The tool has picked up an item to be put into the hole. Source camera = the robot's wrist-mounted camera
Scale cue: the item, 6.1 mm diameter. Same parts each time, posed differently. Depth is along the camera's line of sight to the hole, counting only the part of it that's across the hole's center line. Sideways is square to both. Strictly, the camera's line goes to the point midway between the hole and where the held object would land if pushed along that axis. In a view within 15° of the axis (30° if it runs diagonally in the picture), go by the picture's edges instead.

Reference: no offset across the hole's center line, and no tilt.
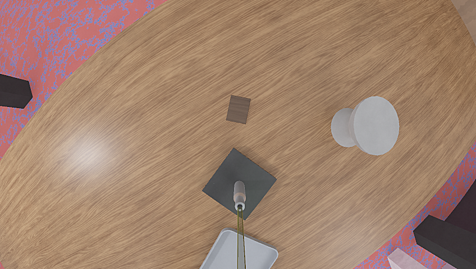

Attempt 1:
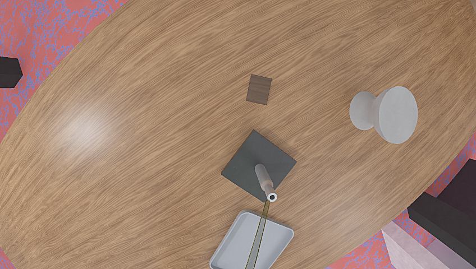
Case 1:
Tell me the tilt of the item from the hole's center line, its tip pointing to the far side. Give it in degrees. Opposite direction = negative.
10.4

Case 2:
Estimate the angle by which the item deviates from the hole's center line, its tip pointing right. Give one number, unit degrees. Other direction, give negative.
11.5
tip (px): [267, 201]
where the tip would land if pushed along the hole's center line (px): [266, 197]

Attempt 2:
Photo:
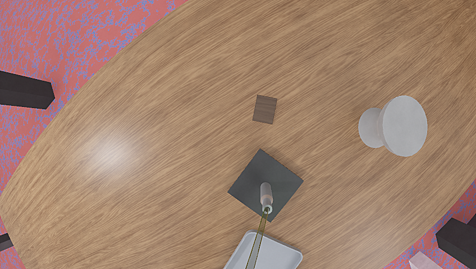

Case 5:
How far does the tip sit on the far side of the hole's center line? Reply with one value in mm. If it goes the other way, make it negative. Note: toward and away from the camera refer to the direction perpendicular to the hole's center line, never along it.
-1.3

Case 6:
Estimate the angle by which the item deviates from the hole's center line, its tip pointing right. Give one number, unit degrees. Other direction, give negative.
6.0
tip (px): [266, 209]
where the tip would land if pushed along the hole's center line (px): [266, 208]

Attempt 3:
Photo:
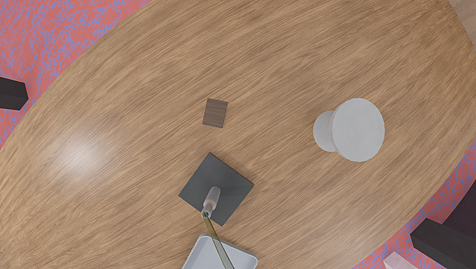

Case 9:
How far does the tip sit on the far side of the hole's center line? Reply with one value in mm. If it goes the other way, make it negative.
-1.3

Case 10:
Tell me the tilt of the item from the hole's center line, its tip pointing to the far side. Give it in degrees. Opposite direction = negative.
7.8

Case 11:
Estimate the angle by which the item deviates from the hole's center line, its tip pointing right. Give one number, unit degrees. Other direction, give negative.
-14.0
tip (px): [204, 213]
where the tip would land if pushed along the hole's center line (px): [204, 213]

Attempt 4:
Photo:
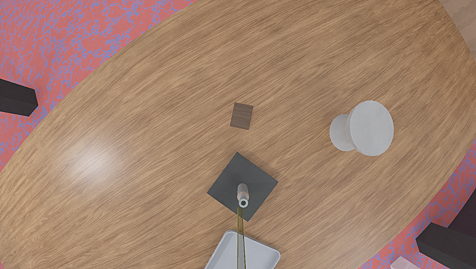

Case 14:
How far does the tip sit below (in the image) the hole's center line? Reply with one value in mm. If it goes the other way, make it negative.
0.9

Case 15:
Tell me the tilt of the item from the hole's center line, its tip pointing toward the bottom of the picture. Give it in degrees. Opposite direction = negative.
-3.6

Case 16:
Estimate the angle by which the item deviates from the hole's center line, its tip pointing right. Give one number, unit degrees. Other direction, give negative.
-0.6
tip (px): [239, 208]
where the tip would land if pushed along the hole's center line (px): [239, 203]

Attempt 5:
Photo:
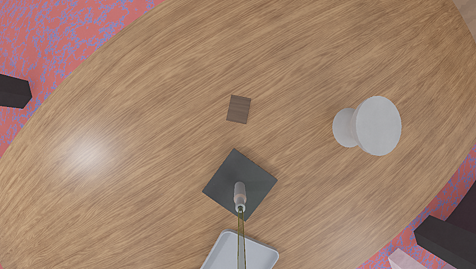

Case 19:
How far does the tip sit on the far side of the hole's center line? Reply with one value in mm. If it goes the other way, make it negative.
-0.3

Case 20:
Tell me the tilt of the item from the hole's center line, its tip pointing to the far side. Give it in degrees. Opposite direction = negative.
0.0

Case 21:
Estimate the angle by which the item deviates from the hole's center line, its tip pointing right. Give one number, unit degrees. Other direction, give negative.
0.3
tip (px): [240, 208]
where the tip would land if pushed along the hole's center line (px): [240, 208]

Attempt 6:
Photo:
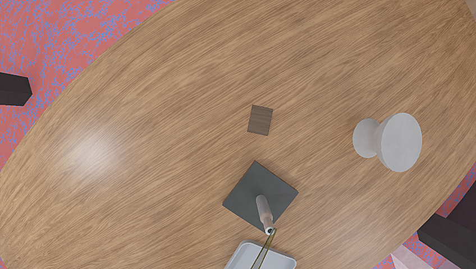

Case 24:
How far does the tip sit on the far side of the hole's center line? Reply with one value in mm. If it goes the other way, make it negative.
-0.3

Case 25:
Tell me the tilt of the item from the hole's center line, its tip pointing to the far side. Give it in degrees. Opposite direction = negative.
17.2

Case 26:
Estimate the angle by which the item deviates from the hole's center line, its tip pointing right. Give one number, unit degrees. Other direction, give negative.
10.9
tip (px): [274, 229]
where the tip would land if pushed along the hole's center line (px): [274, 229]

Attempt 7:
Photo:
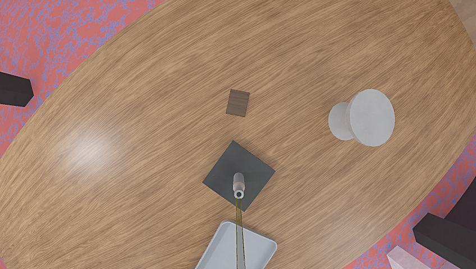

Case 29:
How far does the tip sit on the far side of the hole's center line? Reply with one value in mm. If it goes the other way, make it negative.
0.8

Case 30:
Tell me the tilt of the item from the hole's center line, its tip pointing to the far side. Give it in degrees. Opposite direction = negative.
-4.7

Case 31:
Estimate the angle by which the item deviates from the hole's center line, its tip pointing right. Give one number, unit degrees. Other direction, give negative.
-0.7
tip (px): [238, 199]
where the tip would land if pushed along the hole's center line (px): [238, 195]
